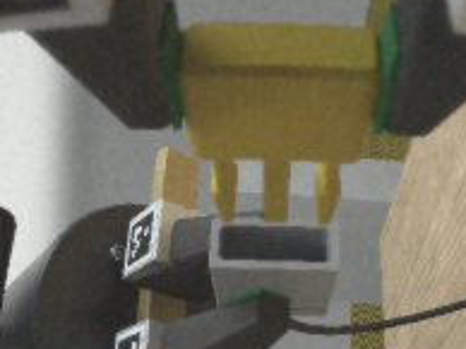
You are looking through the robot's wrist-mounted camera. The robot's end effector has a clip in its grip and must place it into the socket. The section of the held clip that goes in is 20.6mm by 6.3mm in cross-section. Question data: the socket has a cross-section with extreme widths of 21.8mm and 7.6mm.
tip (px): (275, 207)
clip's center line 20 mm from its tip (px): (277, 140)
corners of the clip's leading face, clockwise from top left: (223, 191), (328, 193), (329, 225), (221, 222)
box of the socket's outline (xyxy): [218, 225, 331, 262]
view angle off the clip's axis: 29.5°
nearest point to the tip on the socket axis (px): (275, 207)
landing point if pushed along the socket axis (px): (274, 243)
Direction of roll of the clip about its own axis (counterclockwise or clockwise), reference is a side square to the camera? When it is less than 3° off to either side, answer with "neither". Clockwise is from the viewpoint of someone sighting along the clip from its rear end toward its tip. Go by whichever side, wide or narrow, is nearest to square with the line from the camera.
neither
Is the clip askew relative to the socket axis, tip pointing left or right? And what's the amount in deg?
0.0°
